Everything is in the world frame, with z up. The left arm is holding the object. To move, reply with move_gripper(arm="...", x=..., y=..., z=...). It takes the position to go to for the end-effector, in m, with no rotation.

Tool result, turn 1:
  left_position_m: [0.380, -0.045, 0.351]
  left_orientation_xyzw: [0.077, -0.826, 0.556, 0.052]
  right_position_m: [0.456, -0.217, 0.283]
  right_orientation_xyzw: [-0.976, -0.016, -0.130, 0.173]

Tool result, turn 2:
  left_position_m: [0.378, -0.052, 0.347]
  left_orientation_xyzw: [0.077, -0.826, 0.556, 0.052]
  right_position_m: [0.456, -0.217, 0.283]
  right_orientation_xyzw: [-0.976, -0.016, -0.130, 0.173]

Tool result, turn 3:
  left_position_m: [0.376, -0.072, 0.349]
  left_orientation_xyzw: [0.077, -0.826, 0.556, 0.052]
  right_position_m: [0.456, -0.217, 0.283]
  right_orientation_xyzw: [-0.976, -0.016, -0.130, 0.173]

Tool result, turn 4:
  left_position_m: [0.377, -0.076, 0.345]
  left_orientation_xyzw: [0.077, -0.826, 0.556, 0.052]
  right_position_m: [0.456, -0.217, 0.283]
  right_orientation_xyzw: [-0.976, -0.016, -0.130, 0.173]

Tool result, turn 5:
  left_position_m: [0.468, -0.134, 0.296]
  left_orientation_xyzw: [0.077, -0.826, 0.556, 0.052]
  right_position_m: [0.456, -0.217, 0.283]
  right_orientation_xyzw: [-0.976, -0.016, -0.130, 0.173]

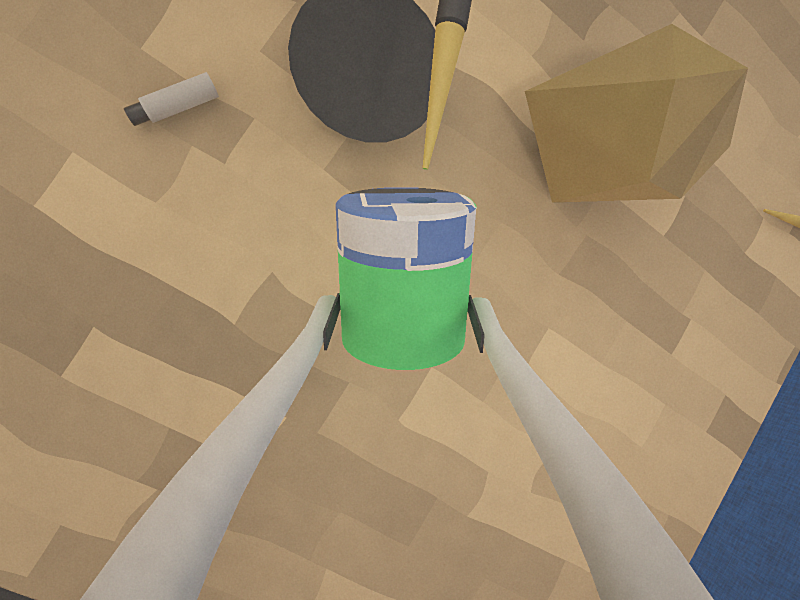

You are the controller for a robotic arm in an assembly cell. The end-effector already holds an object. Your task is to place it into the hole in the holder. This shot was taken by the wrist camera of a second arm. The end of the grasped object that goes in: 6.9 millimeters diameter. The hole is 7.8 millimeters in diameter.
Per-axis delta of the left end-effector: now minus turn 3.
[0.092, -0.062, -0.053]

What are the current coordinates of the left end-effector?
[0.468, -0.134, 0.296]
